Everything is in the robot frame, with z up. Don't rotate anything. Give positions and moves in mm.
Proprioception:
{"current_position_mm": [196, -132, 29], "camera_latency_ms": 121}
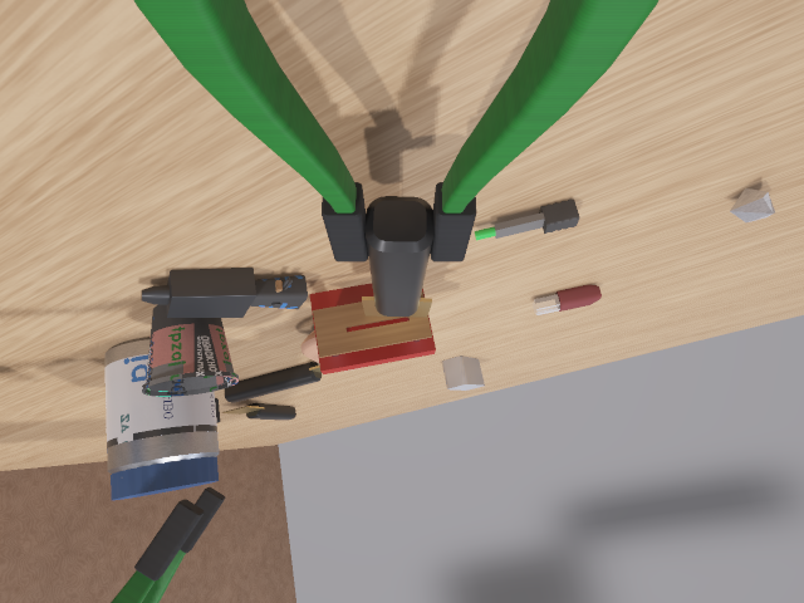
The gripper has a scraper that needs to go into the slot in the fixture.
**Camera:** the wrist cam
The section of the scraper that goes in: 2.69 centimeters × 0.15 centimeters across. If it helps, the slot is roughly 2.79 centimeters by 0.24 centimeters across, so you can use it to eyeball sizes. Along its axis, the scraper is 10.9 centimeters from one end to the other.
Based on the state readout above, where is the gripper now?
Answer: [196, -132, 29]

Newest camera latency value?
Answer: 121 ms

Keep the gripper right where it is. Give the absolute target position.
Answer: [196, -132, 29]
